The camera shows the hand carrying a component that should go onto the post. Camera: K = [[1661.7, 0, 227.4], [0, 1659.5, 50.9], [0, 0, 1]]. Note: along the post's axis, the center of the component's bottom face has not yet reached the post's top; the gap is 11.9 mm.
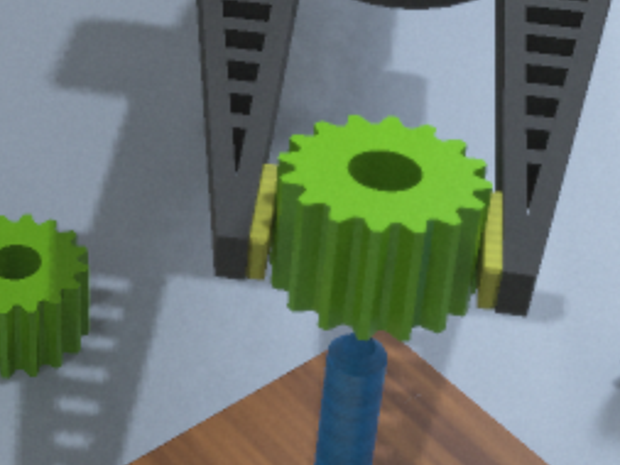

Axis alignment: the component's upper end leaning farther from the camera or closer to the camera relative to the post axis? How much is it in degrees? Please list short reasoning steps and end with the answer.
If it were straight, the component would be seen about 48° from end-on
It's seen about 54° from end-on
Its upper end leans 54 - 48 = 6° farther from the camera, so its bottom points closer to the camera
So: Farther, 6°

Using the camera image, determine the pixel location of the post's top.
(358, 345)

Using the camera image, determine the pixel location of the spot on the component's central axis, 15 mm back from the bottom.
(384, 177)

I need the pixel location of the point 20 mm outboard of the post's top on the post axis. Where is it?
(373, 230)

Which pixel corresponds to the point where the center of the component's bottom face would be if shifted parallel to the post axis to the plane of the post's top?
(362, 343)

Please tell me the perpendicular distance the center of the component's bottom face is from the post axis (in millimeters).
0.8 mm
